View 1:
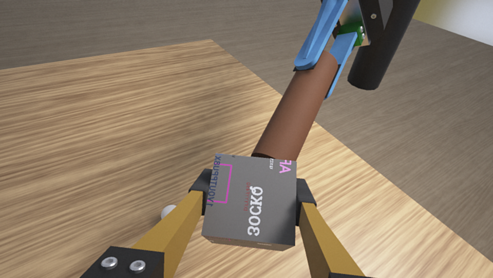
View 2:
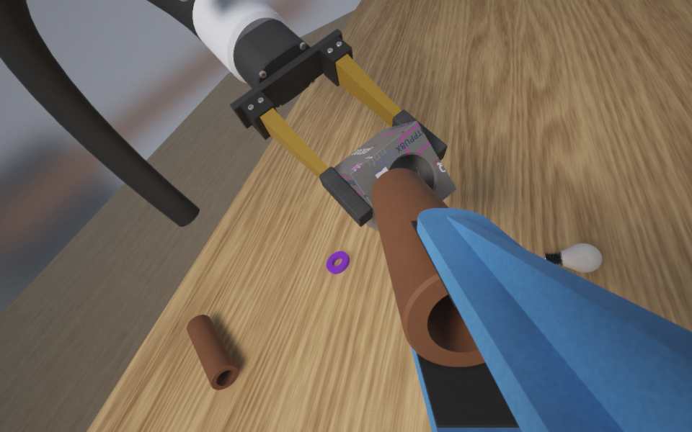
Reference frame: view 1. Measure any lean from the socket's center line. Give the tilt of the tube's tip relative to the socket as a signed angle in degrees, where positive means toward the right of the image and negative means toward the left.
-21°
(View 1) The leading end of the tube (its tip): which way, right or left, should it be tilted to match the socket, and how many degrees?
Right, 21°
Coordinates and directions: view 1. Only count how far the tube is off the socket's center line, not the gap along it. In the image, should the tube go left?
Yes
